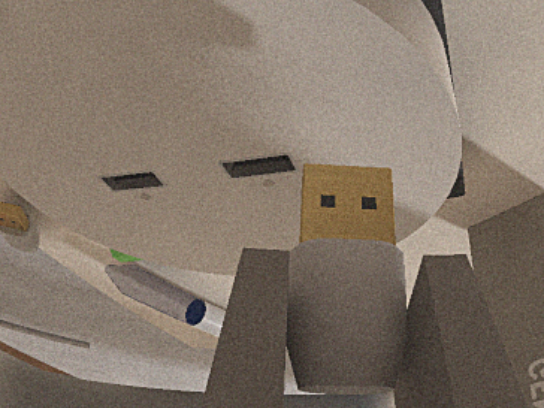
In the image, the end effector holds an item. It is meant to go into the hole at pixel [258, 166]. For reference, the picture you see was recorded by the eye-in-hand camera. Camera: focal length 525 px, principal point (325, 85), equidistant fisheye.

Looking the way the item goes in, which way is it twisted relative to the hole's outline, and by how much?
Clockwise, 20°

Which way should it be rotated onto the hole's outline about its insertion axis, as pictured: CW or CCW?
CCW

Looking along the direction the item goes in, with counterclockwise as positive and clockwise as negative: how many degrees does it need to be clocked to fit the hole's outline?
20°

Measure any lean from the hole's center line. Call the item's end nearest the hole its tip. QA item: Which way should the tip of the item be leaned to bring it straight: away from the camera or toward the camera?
The tip should be leaned 3° away from the camera.

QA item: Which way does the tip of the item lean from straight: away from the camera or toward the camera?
The tip leans 3° toward the camera.

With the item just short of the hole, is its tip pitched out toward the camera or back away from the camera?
Out toward the camera

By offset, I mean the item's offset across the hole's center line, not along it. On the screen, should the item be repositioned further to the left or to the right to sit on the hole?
It should be repositioned further to the left.

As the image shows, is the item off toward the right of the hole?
Yes

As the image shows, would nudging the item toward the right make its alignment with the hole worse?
Yes

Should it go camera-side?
No.

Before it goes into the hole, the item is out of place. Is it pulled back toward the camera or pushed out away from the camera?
Pulled back
